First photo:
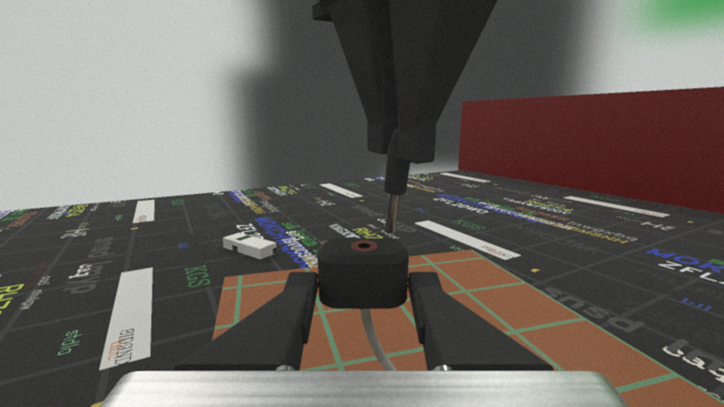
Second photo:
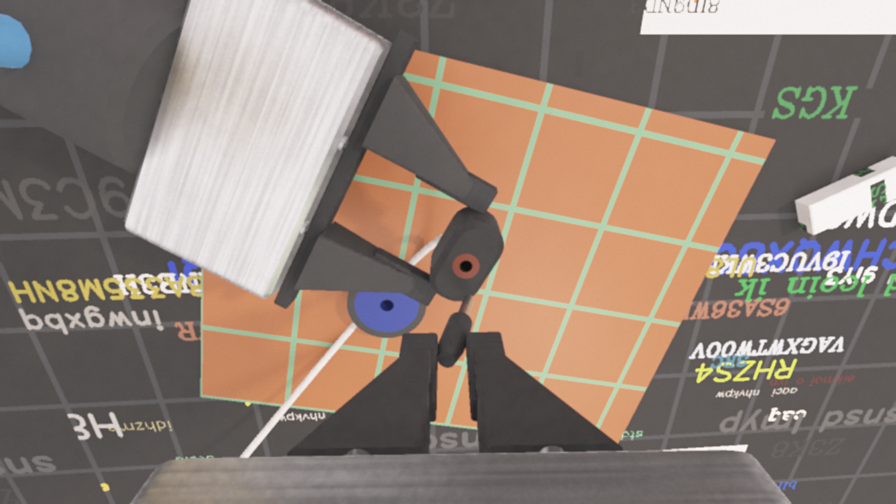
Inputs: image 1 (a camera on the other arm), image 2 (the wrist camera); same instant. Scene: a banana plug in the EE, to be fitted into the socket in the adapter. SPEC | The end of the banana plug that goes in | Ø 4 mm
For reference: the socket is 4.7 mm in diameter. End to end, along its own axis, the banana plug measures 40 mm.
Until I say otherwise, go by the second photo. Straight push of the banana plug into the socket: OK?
Not yet. Swing the banana plug's back end 12° right and 4° away from the camera, pivoting on its leading end. Move the banana plug 11.8 mm toward the camera. Then push it straight in.

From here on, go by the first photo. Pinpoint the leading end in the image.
[389, 231]

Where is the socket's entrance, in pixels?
[364, 245]

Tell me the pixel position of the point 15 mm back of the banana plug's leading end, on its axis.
[394, 197]

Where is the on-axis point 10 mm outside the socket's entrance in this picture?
[364, 220]

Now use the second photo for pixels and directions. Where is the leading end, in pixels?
[469, 298]

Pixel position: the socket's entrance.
[465, 266]

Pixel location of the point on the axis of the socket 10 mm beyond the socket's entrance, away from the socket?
[467, 278]

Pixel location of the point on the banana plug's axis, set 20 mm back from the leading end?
[459, 325]

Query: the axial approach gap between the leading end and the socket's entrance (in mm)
2.7

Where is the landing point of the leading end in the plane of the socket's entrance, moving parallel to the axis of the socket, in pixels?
[468, 295]

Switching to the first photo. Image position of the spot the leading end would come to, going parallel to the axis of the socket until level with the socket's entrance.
[389, 238]
